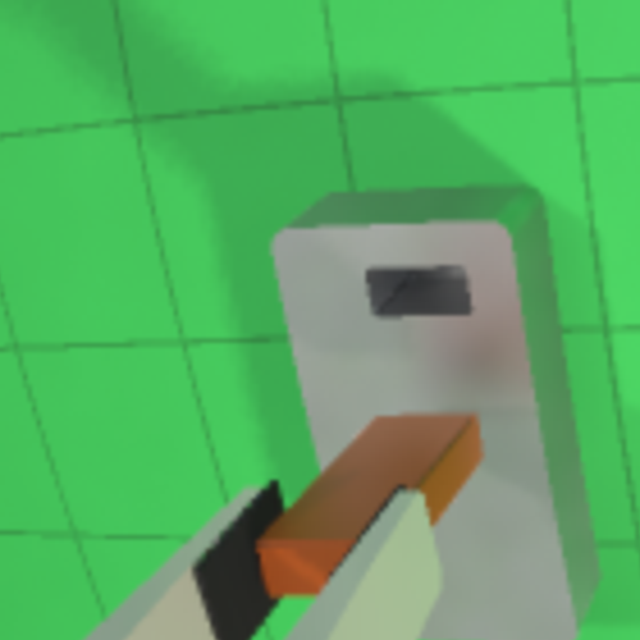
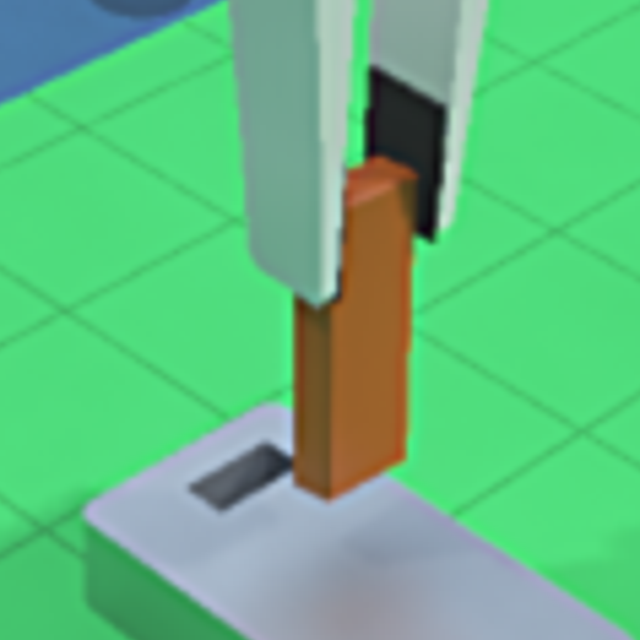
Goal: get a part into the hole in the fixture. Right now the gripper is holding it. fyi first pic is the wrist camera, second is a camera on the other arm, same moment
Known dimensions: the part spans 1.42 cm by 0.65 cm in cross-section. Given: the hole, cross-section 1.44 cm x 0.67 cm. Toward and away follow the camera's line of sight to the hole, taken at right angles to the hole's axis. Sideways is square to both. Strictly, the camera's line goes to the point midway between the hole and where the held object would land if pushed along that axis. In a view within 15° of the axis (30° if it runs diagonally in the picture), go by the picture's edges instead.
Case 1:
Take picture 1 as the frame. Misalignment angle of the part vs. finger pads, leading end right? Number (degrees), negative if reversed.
-5
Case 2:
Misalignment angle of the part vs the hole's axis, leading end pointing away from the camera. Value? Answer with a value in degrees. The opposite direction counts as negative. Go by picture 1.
7
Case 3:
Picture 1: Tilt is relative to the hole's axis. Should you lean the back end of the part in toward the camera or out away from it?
away
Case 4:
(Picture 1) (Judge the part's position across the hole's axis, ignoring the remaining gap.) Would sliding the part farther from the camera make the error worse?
Yes
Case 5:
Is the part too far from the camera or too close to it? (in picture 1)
Too far from the camera, by 9.7 mm.
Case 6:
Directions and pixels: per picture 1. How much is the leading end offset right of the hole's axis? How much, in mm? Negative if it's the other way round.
12.9
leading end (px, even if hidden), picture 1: (430, 436)
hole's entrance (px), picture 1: (418, 291)
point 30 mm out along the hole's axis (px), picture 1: (323, 396)
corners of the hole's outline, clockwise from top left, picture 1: (364, 268), (465, 265), (473, 315), (372, 317)
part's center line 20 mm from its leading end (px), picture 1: (376, 499)
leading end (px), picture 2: (350, 474)
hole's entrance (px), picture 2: (244, 476)
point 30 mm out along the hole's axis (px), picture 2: (252, 277)
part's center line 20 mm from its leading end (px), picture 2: (352, 328)
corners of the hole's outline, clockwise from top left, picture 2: (184, 487), (266, 440), (303, 464), (221, 513)
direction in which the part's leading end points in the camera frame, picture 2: [0.01, 0.78, 0.63]
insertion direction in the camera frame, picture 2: [-0.03, 0.69, 0.72]
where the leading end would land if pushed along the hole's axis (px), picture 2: (345, 531)
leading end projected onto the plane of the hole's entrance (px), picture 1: (452, 405)
